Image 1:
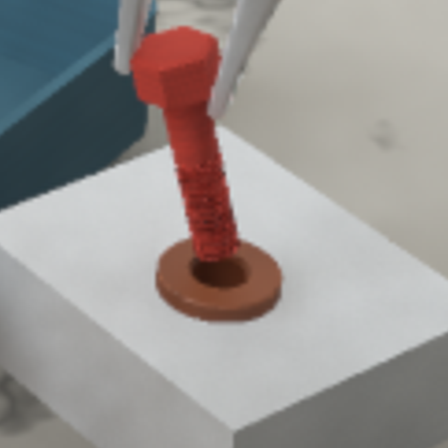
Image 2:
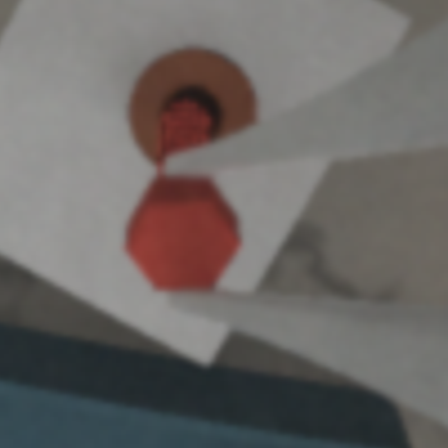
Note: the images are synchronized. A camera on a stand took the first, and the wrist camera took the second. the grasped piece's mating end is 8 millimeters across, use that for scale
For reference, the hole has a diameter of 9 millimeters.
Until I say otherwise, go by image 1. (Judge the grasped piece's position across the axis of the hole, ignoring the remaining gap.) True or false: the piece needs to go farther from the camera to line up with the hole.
False
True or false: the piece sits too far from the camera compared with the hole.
True
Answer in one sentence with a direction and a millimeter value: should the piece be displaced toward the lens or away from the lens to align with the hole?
It should be displaced 1.2 mm toward the lens.
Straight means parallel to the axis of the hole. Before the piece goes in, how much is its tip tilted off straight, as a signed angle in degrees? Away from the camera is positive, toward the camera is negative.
-2°
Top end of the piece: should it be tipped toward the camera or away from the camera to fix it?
toward
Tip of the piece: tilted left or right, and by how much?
Right by 16°
